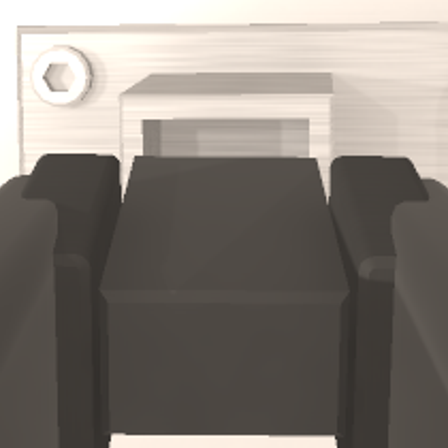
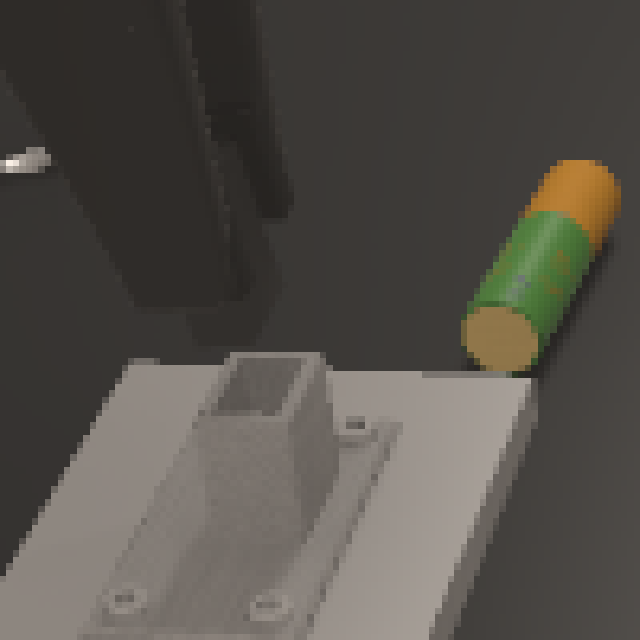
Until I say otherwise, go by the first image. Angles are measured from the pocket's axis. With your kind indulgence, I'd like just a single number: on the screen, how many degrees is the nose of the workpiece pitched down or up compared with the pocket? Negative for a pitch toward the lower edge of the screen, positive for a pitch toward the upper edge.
+8°
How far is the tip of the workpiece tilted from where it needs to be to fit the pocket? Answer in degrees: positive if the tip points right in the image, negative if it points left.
-5°
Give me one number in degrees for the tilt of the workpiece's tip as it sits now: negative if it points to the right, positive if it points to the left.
+5°
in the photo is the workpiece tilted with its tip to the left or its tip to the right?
left
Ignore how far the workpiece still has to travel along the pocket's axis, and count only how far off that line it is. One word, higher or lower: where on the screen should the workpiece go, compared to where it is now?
higher
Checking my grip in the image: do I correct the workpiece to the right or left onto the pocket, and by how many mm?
Left, 0.9 mm
